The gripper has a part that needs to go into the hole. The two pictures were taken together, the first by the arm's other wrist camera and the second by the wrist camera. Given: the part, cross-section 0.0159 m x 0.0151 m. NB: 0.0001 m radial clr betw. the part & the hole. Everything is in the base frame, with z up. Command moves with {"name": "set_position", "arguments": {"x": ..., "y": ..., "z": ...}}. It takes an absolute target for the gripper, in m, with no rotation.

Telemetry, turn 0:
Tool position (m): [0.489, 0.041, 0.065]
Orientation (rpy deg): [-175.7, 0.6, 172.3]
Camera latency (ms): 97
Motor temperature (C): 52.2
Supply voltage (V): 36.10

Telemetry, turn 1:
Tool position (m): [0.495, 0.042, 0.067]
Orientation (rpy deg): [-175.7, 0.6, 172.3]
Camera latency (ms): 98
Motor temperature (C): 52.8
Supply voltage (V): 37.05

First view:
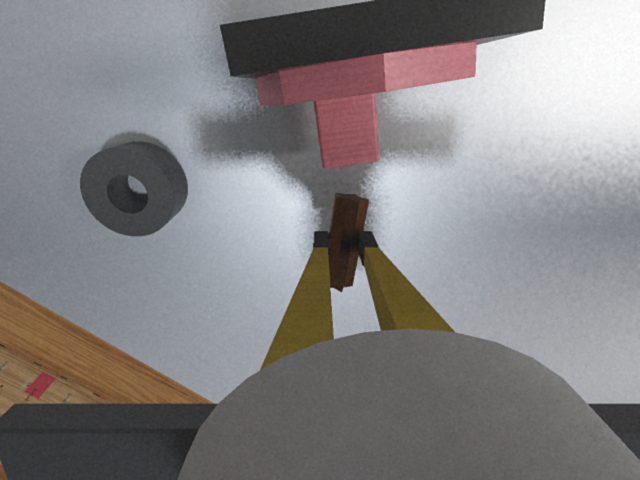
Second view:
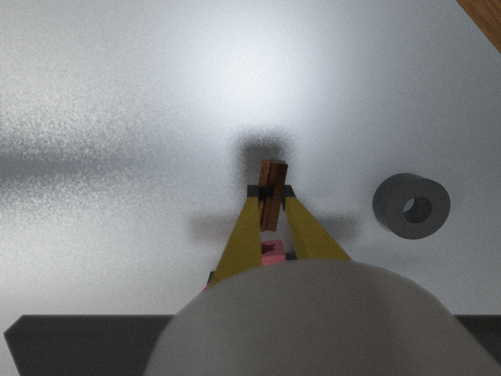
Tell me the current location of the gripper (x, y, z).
[0.495, 0.042, 0.067]
